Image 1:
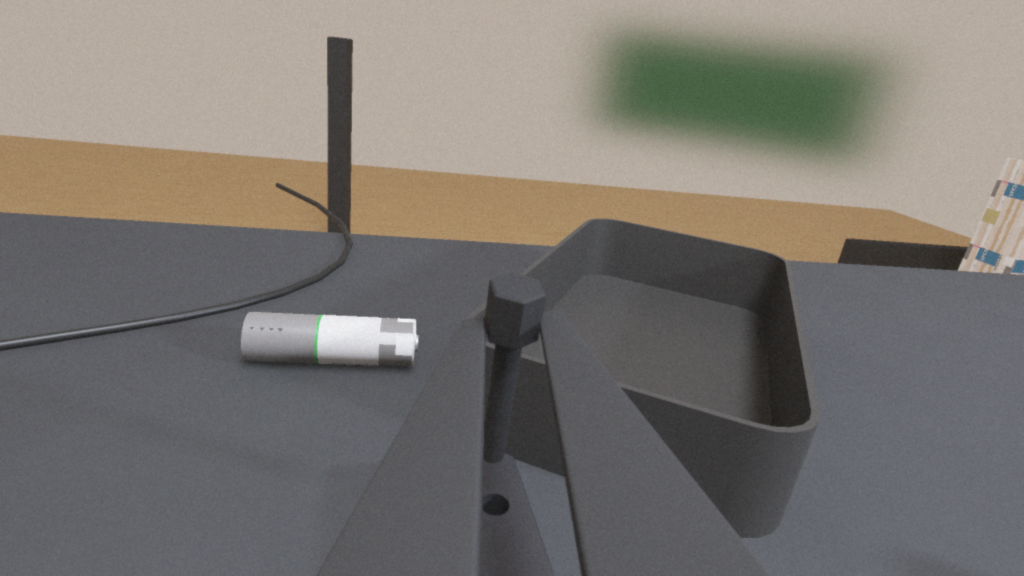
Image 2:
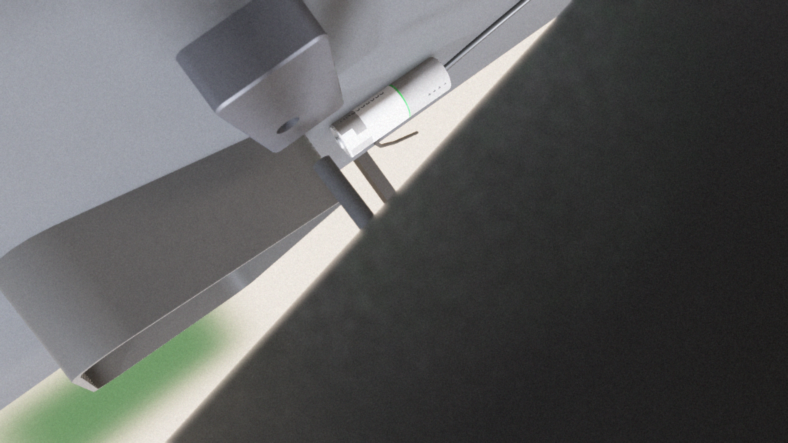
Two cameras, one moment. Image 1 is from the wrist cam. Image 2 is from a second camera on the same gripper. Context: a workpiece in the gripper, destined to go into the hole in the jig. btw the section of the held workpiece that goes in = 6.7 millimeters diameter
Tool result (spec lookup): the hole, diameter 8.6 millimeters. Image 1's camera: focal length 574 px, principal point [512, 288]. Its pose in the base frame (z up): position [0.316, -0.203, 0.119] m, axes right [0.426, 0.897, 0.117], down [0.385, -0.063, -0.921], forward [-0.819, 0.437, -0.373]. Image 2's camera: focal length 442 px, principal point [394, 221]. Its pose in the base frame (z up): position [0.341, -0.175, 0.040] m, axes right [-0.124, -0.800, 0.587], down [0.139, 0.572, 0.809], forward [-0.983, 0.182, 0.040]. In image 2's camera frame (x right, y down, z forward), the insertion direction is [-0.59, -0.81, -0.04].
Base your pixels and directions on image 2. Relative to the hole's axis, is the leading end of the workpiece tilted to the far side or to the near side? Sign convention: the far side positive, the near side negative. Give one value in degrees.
9
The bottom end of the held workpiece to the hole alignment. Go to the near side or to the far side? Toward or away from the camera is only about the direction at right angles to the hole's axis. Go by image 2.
near side
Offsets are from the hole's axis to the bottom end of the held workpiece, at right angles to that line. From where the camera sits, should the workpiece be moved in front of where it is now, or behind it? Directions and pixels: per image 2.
in front
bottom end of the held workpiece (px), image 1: [492, 454]
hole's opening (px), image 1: [494, 504]
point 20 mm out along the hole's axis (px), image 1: [502, 446]
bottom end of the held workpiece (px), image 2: [321, 162]
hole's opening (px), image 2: [288, 125]
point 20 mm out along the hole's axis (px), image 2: [325, 177]
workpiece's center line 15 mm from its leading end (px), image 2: [348, 198]
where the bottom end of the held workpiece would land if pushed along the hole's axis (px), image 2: [294, 124]
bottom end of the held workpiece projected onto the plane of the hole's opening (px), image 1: [486, 495]
